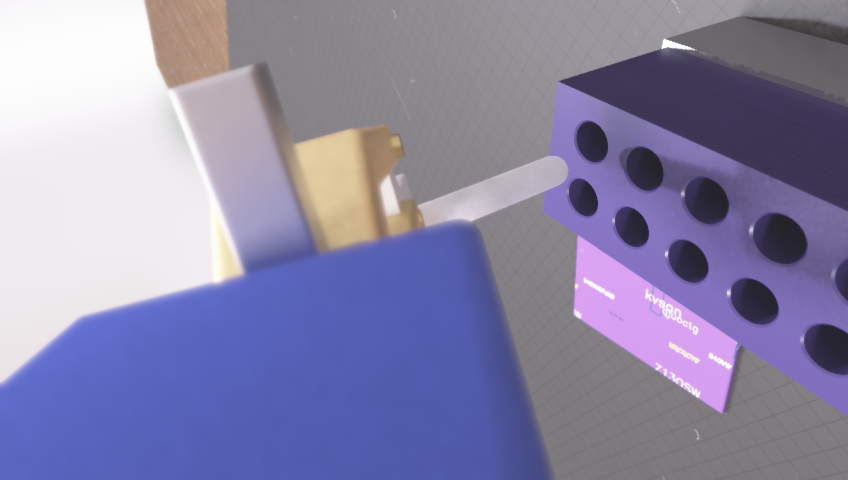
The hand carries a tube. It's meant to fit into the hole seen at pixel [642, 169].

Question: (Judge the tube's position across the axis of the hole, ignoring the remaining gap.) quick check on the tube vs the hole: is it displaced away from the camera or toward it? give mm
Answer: away from the camera, 12.6 mm
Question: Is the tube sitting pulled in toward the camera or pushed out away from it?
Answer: Pushed out away from the camera, 12.6 mm.
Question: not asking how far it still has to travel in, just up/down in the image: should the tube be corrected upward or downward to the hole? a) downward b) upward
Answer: a
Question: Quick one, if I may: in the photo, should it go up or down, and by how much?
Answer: Down, 9.0 mm
